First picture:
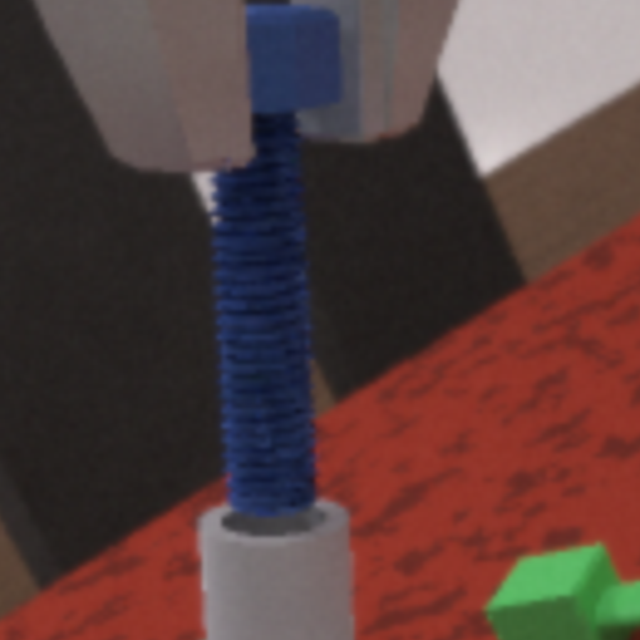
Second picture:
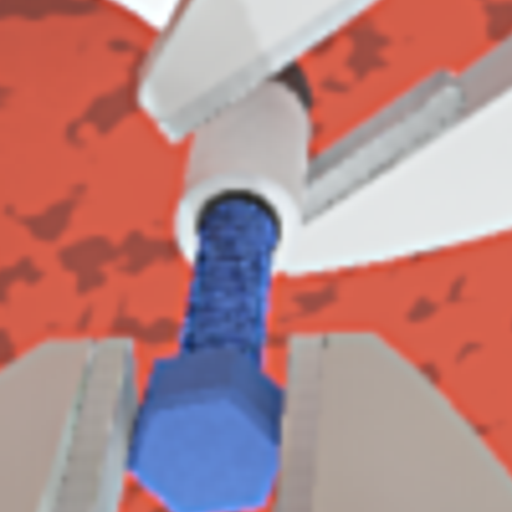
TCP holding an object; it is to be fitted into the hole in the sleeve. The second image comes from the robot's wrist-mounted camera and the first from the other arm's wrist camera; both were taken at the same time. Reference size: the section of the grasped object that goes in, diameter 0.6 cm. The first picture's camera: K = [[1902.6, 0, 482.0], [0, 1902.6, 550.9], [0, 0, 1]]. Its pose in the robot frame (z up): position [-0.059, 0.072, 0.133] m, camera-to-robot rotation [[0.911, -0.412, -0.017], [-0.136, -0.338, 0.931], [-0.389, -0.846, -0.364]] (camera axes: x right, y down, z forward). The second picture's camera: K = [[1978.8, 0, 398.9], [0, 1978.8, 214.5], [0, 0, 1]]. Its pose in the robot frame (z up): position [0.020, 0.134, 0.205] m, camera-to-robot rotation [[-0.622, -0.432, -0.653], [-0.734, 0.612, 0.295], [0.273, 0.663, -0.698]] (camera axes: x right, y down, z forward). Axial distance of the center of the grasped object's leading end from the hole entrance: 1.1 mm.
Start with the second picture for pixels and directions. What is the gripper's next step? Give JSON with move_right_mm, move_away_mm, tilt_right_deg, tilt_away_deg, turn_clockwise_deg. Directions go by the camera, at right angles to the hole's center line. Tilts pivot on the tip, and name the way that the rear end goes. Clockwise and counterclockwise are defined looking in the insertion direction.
{"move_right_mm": 0.0, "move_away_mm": 0.0, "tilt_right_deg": 0, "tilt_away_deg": 0, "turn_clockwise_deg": 0}
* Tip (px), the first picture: (273,502)
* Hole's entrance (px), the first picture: (274,519)
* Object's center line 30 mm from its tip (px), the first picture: (248,19)
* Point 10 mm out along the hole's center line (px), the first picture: (266,368)
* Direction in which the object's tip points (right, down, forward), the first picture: [0.01, 0.94, 0.33]
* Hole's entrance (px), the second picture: (238,228)
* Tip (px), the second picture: (237,234)
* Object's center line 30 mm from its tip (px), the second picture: (206,453)
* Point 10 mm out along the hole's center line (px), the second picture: (229,291)
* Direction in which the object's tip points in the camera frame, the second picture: [-0.01, -0.45, 0.89]
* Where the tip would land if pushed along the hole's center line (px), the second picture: (238,228)
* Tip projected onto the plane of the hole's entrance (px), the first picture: (274,519)
